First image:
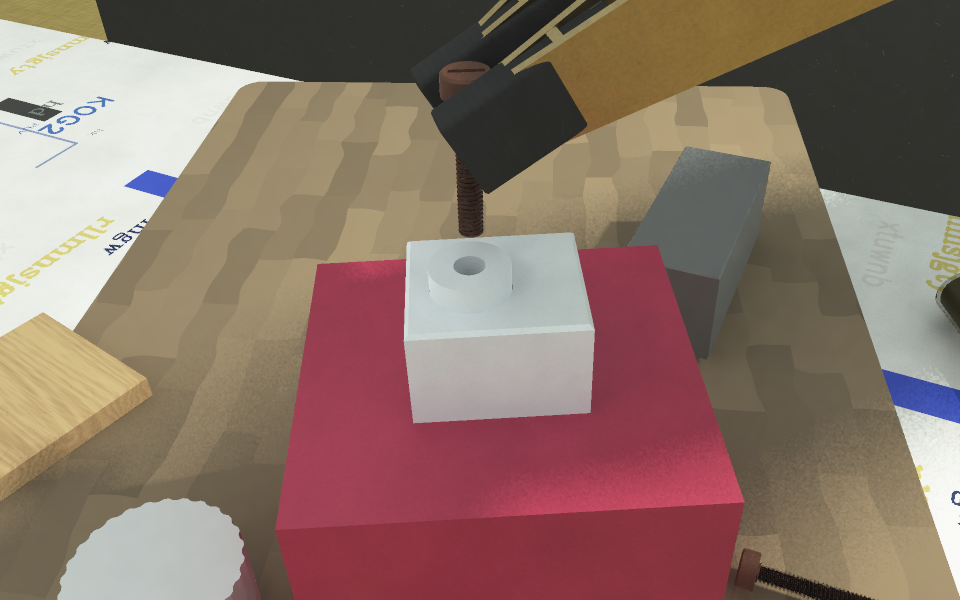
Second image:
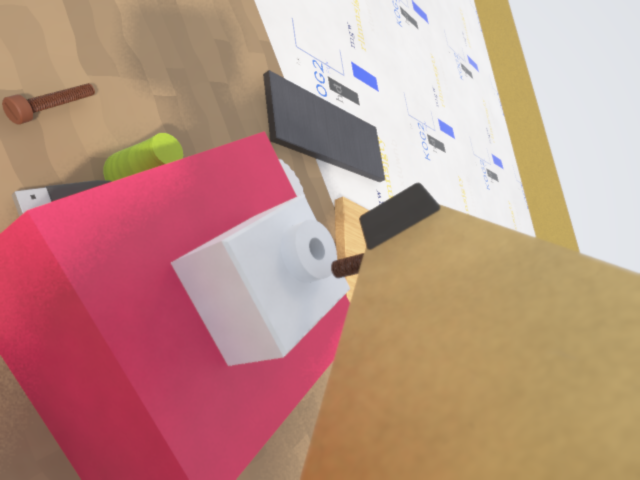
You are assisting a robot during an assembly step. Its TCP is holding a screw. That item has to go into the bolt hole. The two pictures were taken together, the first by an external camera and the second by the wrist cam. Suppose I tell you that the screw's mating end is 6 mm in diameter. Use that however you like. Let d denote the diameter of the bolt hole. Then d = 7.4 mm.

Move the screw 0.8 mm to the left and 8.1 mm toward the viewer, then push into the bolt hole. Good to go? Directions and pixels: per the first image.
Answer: Yes. It's already straight, so go ahead.
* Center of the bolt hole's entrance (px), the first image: (469, 265)
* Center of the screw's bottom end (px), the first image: (471, 231)
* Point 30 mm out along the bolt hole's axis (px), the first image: (463, 149)
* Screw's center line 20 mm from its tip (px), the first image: (468, 154)
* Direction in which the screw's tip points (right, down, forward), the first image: [0.02, 0.80, 0.60]
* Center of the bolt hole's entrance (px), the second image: (317, 248)
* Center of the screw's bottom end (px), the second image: (336, 269)
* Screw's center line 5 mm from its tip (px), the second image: (348, 266)
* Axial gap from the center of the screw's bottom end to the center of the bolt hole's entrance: 3.9 mm
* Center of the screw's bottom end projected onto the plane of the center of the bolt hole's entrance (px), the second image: (326, 272)
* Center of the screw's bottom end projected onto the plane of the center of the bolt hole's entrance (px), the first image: (471, 245)

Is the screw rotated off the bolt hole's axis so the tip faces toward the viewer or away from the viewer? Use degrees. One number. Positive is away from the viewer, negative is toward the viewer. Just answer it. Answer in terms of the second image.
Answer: +1
